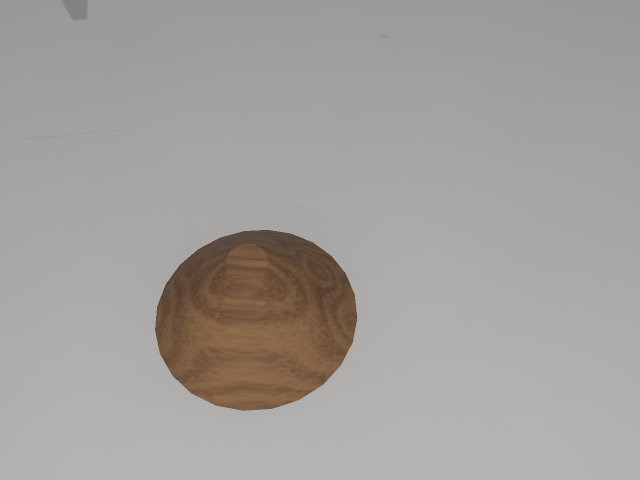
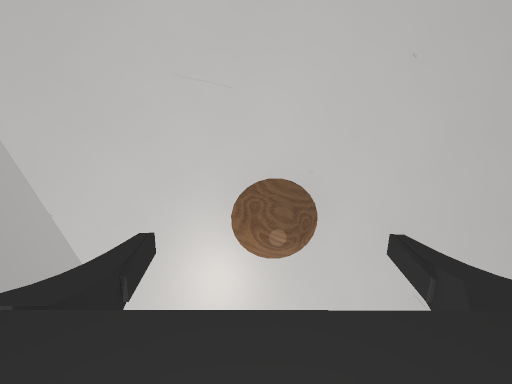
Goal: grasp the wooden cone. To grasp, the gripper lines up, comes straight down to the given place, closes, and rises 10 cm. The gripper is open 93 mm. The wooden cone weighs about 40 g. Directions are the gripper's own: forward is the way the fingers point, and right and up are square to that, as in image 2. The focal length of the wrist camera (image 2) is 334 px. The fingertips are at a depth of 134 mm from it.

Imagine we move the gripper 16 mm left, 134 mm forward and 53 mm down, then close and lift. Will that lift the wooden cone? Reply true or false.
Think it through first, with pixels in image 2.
Open fingertips: [183, 228] and [296, 229]
Their height above the table: 19 mm
Way in: a finger hits the wooden cone at [297, 233].
Answer: false
